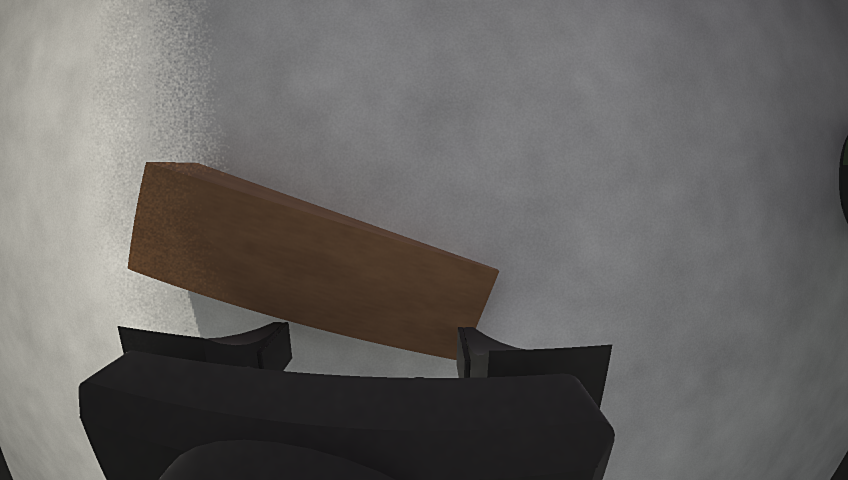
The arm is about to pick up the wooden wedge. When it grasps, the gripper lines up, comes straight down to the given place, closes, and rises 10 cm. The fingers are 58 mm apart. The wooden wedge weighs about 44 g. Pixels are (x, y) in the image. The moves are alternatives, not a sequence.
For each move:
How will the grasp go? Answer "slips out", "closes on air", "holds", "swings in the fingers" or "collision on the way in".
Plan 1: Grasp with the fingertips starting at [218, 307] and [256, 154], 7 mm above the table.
holds
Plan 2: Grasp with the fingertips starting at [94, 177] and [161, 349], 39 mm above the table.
closes on air
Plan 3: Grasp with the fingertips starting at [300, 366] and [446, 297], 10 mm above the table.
slips out
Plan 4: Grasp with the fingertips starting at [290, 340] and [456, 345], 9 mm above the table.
slips out
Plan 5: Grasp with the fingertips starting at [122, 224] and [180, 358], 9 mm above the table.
closes on air
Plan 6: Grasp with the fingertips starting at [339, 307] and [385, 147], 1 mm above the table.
collision on the way in
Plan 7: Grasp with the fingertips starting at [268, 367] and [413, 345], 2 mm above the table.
collision on the way in
